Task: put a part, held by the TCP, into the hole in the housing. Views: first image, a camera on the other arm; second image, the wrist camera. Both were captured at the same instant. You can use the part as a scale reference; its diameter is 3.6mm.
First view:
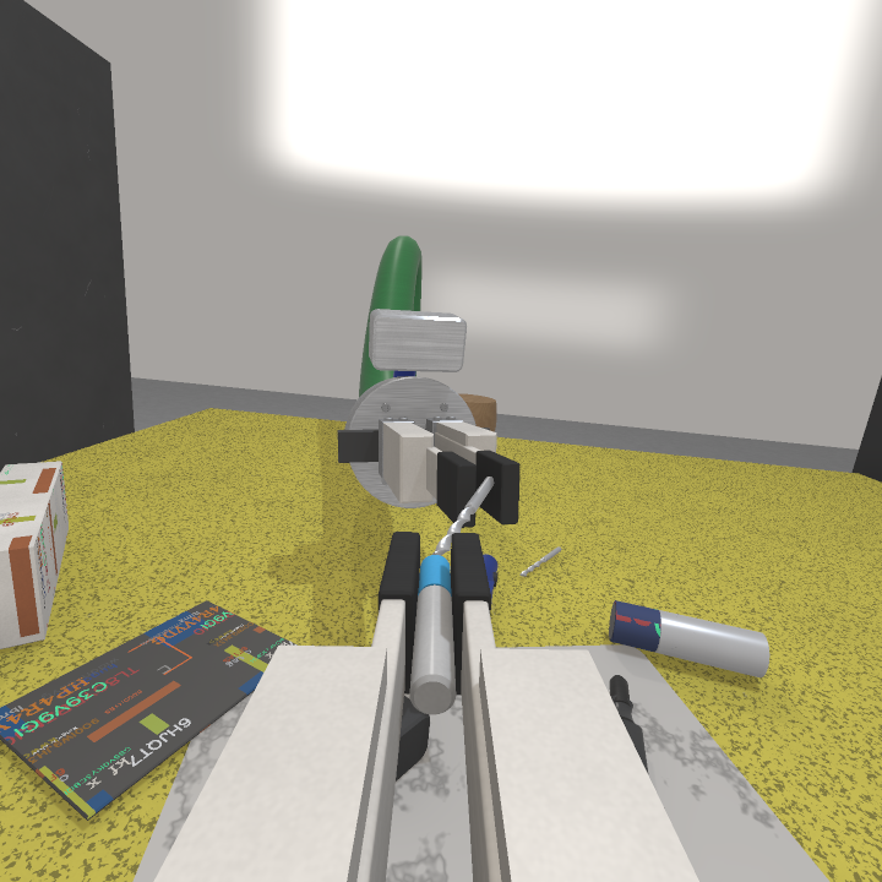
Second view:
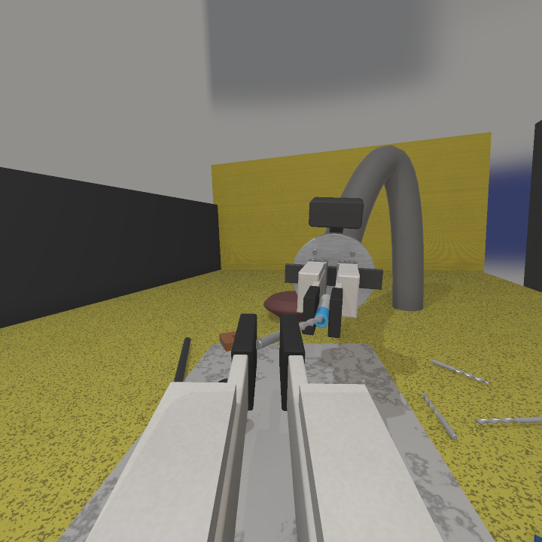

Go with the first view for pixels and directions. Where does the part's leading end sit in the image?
(435, 559)
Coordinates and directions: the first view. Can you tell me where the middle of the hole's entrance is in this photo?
(435, 567)
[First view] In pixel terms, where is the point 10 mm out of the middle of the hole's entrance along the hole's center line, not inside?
(435, 550)
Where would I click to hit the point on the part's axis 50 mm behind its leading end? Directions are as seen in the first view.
(486, 486)
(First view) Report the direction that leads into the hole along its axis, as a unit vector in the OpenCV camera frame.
[0.00, 0.20, -0.98]
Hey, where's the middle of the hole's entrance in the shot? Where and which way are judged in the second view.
(320, 321)
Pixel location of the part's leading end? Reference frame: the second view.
(320, 318)
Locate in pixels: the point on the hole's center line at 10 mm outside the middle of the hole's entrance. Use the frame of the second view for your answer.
(319, 328)
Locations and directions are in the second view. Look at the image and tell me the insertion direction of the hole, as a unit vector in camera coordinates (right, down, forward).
[0.24, -0.17, 0.96]
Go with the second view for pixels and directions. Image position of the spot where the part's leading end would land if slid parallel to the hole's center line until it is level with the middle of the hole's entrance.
(321, 318)
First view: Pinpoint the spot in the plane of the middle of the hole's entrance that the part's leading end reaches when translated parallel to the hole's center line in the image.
(435, 561)
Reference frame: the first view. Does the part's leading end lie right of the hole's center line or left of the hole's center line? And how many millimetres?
0.0 mm
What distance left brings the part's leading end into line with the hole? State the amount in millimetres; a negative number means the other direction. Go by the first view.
0.0
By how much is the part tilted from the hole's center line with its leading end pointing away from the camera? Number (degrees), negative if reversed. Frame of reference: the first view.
6
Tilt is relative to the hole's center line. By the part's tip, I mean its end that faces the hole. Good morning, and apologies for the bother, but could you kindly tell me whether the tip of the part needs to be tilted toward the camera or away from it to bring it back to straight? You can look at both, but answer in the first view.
Toward
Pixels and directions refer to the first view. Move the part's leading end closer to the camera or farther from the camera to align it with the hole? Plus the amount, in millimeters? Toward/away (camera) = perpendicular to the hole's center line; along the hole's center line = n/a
farther, 1.8 mm
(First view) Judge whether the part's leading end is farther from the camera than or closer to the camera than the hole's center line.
closer
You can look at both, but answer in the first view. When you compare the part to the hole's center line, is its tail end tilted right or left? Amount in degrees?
right, 20°
